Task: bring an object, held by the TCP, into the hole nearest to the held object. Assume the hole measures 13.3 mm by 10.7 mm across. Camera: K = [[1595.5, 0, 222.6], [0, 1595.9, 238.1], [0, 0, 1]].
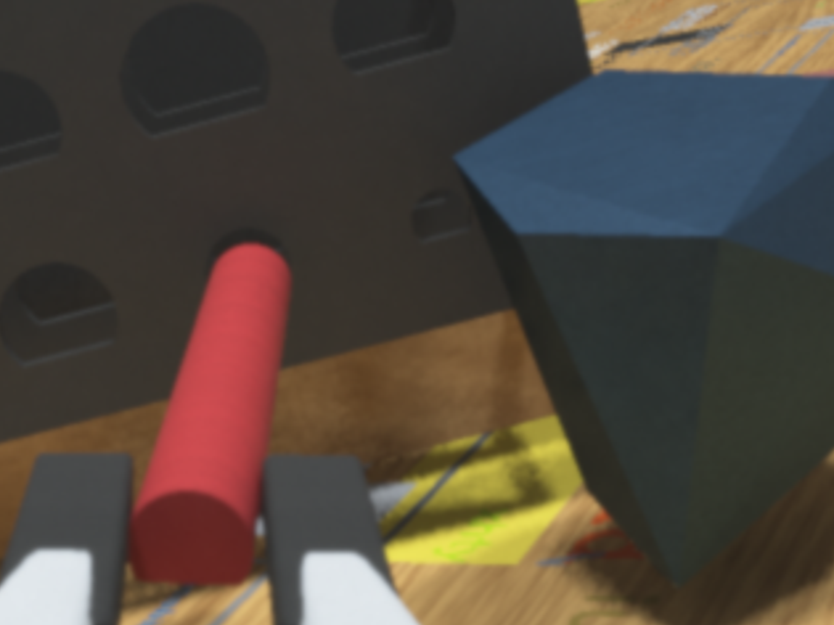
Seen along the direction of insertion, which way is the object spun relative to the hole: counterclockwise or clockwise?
It's spun clockwise.
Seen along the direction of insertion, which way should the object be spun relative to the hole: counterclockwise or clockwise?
It should be spun counterclockwise.
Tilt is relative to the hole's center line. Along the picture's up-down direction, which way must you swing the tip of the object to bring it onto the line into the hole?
Downward
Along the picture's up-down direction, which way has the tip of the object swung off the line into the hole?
Upward
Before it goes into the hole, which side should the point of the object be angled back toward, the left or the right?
It should be angled back toward the left.
